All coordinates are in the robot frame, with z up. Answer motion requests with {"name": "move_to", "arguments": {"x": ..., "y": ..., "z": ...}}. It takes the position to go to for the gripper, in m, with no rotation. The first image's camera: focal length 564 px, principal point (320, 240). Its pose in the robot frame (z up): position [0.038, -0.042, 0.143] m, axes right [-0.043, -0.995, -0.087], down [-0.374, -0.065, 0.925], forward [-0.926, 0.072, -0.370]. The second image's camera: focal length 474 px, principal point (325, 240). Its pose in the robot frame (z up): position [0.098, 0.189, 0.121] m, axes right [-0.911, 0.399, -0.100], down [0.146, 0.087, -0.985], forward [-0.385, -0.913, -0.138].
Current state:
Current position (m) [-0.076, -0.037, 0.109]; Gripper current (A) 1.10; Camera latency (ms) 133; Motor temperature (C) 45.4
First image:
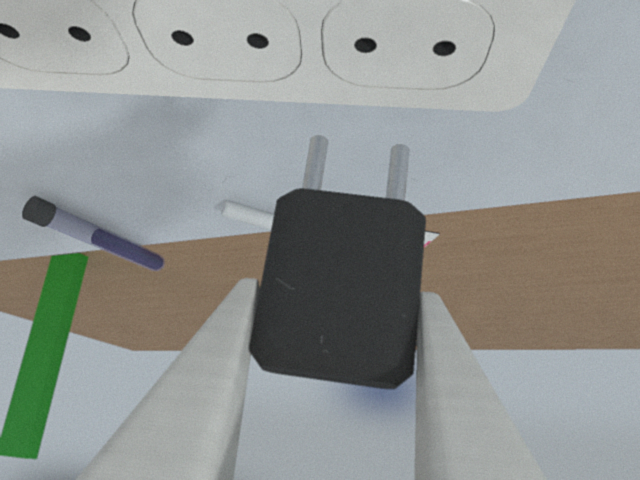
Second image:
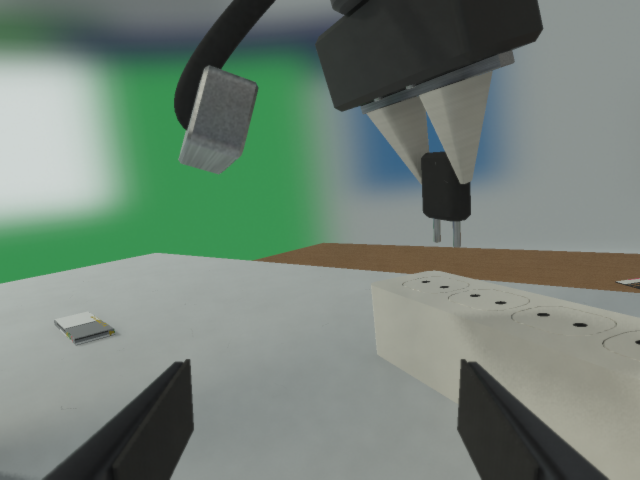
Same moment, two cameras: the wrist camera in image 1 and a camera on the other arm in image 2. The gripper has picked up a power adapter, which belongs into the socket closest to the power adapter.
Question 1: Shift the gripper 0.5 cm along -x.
{"name": "move_to", "arguments": {"x": -0.081, "y": -0.037, "z": 0.109}}

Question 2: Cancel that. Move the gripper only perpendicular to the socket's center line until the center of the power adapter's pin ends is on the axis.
{"name": "move_to", "arguments": {"x": -0.072, "y": -0.046, "z": 0.109}}
